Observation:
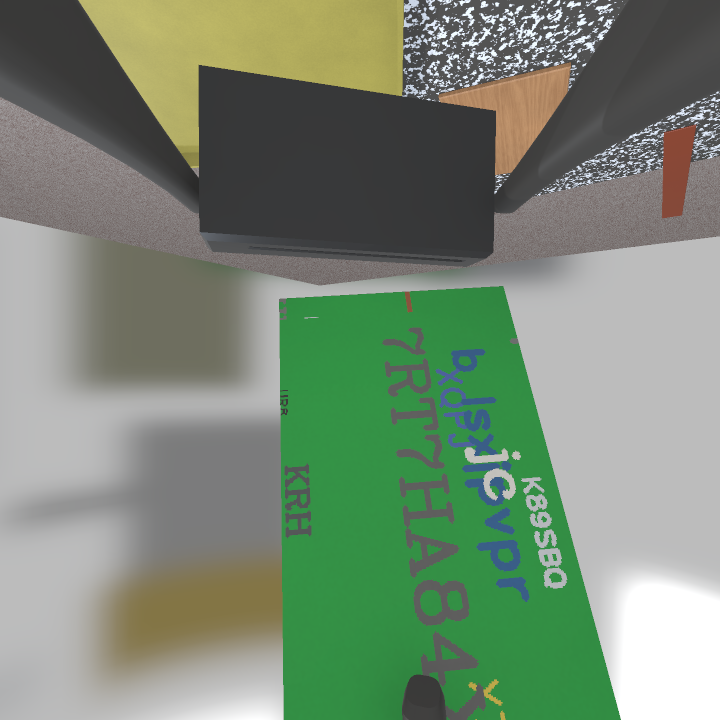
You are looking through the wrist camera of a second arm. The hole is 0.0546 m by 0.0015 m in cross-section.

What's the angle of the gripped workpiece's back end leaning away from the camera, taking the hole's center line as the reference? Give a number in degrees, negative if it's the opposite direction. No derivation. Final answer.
-25
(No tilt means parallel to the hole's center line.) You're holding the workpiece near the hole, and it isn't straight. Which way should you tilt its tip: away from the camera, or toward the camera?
toward
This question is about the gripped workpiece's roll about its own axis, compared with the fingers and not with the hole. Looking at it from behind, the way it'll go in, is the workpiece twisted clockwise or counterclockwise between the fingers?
clockwise
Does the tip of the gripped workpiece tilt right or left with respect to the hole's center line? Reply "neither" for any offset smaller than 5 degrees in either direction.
Left
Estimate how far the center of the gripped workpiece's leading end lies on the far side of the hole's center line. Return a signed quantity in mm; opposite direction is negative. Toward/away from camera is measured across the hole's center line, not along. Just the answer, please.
-4
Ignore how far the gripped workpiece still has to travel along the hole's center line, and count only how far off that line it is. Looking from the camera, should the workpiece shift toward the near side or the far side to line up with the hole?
Far side
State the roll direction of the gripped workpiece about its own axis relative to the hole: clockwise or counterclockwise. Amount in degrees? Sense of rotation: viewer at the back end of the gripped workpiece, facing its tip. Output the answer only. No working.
Counterclockwise, 10 degrees
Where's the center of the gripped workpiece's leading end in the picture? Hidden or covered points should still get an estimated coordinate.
(392, 292)
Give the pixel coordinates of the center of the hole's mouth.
(362, 254)
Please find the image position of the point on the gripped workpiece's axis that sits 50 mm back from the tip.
(423, 514)
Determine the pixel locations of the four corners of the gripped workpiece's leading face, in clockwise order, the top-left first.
(285, 297), (497, 285), (496, 287), (285, 299)
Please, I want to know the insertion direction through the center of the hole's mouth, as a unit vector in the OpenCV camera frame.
[0.01, -1.00, -0.03]
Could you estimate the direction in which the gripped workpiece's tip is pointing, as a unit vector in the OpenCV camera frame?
[-0.08, -0.92, 0.39]
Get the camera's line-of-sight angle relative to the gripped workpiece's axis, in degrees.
57 degrees
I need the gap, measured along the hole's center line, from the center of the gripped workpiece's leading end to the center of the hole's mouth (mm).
10 mm
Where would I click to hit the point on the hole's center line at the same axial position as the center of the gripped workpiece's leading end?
(362, 295)
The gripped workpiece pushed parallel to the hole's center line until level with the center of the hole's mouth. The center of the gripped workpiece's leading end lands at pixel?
(393, 250)
